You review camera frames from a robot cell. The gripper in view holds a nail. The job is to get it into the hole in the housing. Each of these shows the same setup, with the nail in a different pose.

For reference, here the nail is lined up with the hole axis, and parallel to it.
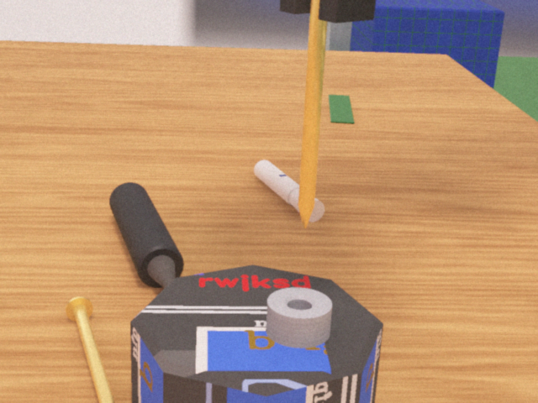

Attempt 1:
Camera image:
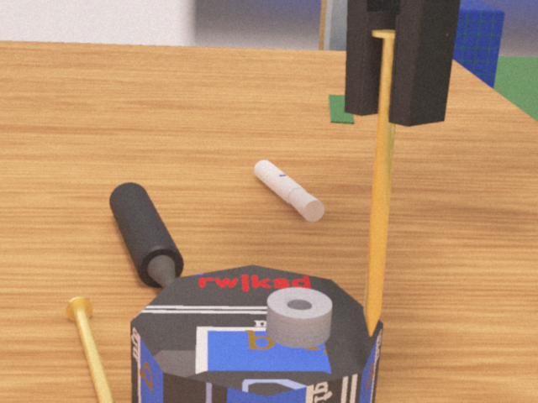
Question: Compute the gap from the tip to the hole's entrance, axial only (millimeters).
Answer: 2
